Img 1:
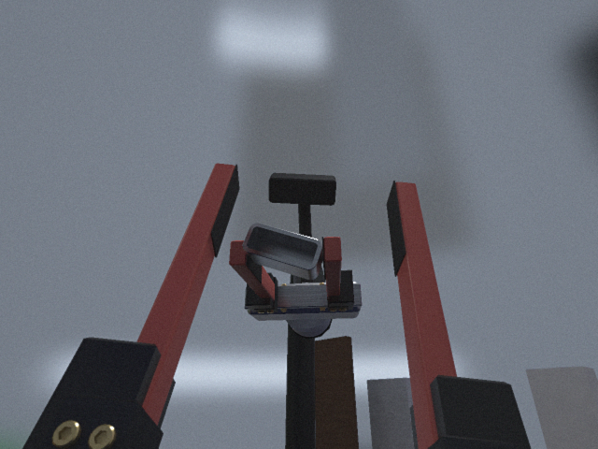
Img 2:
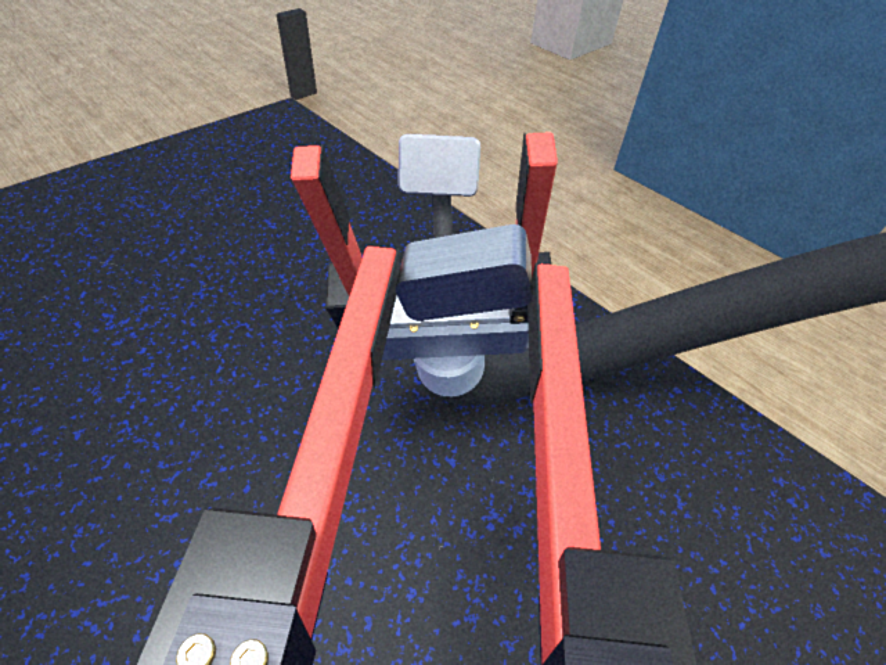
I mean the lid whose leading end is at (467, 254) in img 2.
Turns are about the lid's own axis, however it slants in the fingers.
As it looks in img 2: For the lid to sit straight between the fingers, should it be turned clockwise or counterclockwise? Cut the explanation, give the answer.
Clockwise
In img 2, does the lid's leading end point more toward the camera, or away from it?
Away
